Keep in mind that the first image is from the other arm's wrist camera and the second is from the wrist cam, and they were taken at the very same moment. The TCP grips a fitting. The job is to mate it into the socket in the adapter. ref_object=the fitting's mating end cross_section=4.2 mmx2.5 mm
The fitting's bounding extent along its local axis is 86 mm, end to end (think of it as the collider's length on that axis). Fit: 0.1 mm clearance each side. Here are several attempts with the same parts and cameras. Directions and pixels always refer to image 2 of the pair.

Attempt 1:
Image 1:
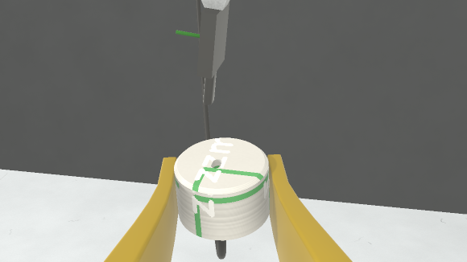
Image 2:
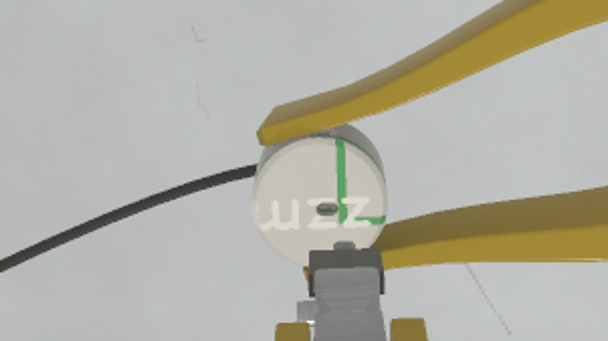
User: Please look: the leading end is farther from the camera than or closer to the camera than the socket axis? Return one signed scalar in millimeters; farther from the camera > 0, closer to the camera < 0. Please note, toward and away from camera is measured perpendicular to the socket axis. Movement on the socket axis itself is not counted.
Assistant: -0.1
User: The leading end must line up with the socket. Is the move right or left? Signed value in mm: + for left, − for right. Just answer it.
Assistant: 3.1
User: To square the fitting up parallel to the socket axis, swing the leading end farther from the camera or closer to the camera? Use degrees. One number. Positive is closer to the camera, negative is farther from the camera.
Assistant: 8
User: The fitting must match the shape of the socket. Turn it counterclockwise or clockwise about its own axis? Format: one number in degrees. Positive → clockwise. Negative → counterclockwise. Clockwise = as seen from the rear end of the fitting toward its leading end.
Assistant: 0
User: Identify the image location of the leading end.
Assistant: x=344, y=247
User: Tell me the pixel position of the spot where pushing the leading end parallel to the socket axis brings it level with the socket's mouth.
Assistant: x=343, y=208
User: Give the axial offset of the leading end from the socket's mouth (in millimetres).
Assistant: 21.4 mm

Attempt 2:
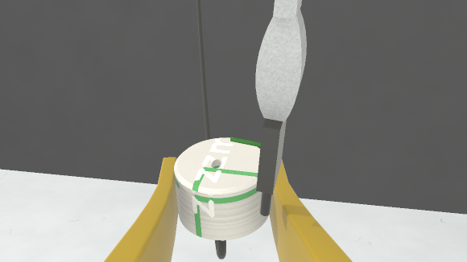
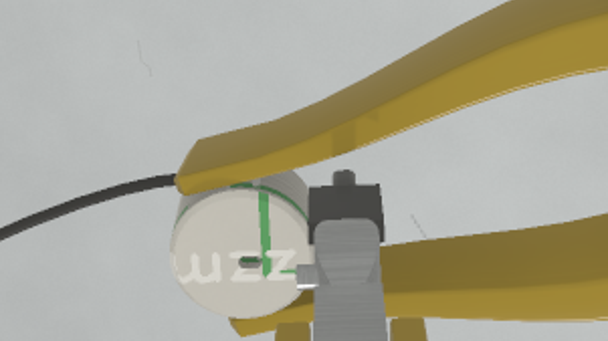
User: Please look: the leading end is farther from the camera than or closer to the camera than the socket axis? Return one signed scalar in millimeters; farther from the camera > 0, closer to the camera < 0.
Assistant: -18.6
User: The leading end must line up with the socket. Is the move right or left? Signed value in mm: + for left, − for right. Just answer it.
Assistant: 16.4
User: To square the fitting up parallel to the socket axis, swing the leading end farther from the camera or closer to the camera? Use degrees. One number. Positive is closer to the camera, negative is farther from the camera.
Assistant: 7
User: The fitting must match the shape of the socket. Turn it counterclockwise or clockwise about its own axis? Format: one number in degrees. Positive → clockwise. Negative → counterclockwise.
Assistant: 0
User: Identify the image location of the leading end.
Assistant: x=343, y=176
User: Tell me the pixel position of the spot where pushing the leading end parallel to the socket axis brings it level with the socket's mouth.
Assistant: x=343, y=174
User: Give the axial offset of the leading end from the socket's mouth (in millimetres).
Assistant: 0.8 mm

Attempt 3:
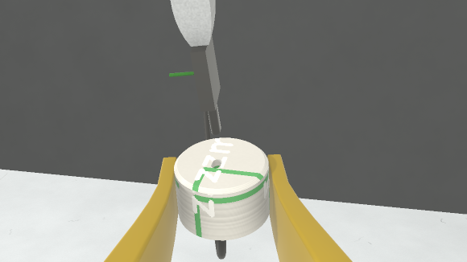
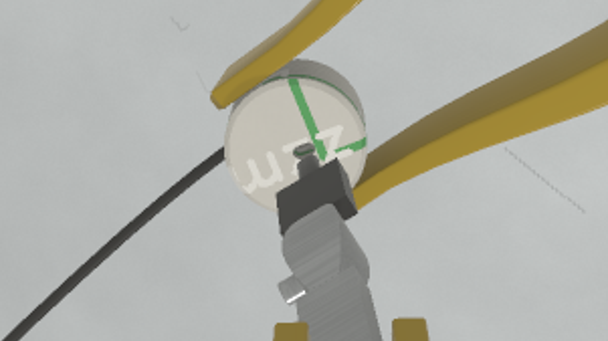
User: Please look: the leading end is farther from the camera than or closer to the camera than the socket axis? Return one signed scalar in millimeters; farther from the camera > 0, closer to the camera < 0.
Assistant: -1.5
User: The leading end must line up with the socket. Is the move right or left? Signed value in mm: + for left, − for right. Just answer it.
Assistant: 0.8
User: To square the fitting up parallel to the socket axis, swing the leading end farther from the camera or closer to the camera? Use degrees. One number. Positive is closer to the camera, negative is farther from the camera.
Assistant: -2
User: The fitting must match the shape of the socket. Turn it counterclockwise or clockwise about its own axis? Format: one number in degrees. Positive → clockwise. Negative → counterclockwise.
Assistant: 9
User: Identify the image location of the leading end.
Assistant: x=307, y=163
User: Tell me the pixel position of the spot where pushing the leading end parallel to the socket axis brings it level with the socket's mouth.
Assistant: x=308, y=143
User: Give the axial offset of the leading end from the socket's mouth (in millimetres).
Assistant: 11.6 mm

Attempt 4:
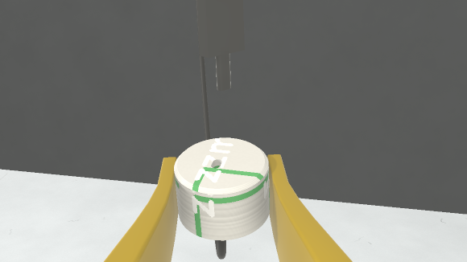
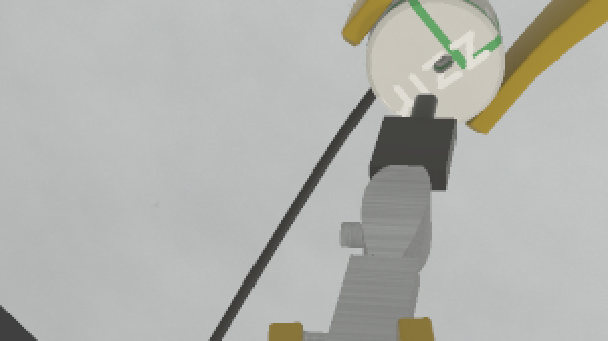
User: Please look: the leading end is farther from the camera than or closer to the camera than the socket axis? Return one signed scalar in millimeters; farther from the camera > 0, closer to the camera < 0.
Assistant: -1.5
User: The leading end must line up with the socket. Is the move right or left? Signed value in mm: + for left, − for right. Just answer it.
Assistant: -3.2
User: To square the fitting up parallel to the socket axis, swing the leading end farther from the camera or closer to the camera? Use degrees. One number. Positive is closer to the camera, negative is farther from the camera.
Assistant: -7
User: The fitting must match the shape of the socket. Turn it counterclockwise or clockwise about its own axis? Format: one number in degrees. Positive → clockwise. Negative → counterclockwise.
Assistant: -37
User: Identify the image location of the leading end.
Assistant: x=426, y=99
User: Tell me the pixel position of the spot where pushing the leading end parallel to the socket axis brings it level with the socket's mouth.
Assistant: x=426, y=56
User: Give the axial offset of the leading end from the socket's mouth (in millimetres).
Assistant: 22.9 mm

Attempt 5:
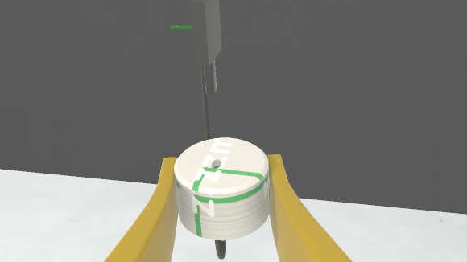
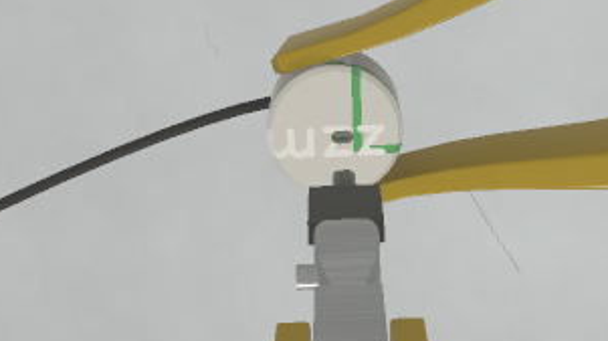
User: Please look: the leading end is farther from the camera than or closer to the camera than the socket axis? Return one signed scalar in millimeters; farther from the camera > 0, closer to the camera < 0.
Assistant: 0.0
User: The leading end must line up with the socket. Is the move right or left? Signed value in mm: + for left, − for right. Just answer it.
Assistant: 0.0
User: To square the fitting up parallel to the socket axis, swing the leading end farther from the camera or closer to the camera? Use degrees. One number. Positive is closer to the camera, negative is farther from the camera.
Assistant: 0
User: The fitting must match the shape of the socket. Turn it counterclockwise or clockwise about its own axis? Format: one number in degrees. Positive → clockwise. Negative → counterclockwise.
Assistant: 0
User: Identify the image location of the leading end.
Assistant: x=343, y=176
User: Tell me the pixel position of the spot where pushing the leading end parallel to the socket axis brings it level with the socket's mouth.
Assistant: x=342, y=137
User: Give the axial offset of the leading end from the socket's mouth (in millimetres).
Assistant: 22.7 mm

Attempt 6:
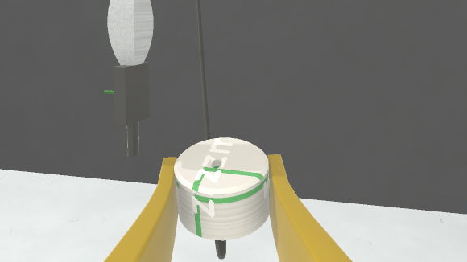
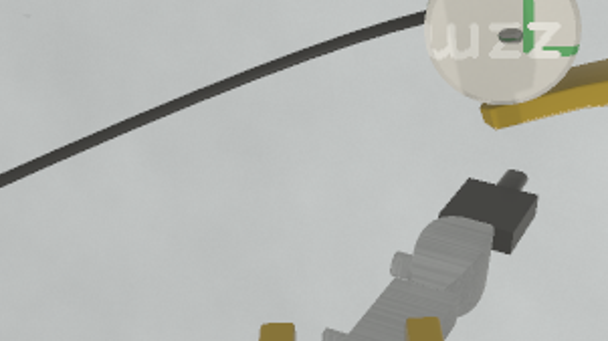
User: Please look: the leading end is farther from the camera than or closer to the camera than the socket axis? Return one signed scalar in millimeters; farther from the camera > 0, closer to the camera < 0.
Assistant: 25.1
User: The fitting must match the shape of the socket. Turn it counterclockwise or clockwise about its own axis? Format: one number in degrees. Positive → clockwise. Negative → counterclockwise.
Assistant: -9
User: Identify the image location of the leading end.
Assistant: x=516, y=176
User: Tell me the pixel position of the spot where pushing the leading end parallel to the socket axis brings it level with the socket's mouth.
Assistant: x=516, y=175
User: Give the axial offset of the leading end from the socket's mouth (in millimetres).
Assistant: 0.7 mm
